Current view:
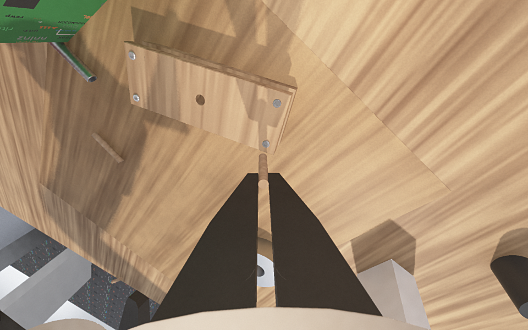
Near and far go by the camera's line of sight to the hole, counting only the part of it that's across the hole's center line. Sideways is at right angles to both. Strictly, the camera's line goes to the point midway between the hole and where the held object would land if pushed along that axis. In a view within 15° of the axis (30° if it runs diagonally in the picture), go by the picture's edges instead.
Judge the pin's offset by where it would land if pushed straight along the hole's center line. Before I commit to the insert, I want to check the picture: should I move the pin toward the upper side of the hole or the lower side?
Move it toward the upper side in the picture.
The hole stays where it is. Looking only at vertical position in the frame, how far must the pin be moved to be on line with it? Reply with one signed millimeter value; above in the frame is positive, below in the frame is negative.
+45.0 mm
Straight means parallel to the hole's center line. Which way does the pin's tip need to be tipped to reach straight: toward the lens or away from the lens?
Toward the lens, by 17°.
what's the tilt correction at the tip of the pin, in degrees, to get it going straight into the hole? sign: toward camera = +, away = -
+17°
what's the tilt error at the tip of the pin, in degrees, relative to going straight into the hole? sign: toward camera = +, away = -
-17°
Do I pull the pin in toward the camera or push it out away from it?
Push it out away from the camera, 8.6 mm.
